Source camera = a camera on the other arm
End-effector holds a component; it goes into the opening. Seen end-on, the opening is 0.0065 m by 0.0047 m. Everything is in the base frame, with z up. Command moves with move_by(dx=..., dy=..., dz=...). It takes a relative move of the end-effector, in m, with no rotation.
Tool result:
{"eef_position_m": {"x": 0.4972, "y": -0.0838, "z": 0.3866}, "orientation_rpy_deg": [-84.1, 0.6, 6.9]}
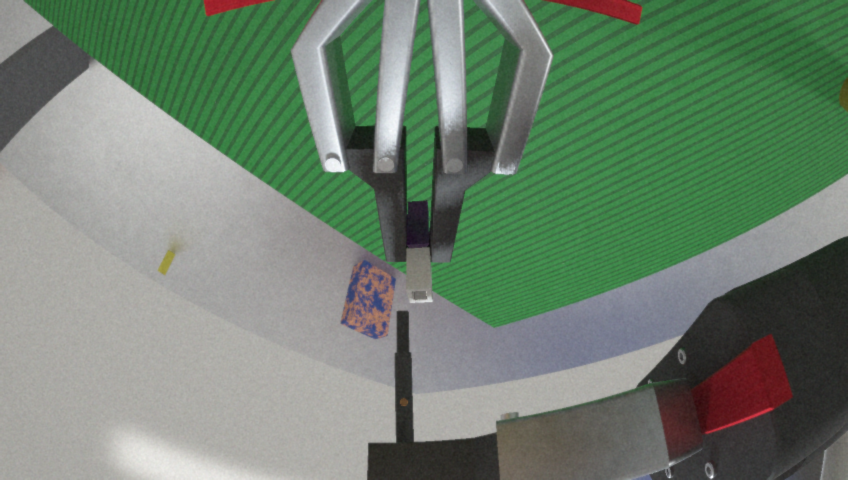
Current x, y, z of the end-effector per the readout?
{"x": 0.4972, "y": -0.0838, "z": 0.3866}
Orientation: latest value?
[-84.1, 0.6, 6.9]
